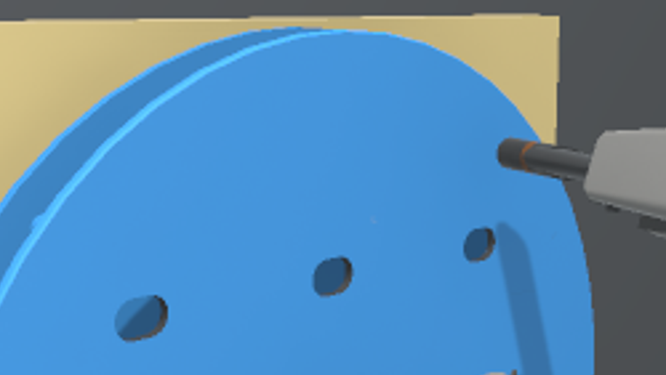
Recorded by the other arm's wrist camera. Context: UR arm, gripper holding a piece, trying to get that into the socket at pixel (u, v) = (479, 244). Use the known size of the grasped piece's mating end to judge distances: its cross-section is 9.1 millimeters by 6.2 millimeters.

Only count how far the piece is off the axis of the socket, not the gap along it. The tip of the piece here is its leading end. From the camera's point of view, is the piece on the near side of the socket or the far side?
The near side.

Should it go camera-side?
No.

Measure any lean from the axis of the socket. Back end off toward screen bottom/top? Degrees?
Toward screen bottom, 3°

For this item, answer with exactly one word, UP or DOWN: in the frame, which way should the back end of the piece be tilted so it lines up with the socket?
UP

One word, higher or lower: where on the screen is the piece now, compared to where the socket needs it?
higher

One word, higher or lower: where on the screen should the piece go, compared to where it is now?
lower

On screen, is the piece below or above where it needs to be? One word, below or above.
above

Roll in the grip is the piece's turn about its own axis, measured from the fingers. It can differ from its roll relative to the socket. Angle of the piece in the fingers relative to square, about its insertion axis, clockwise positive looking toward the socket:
-13°

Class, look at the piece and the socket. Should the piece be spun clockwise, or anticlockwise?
anticlockwise

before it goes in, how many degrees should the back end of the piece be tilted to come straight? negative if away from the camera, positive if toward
-14°

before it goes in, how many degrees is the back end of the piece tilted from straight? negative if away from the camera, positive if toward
+14°
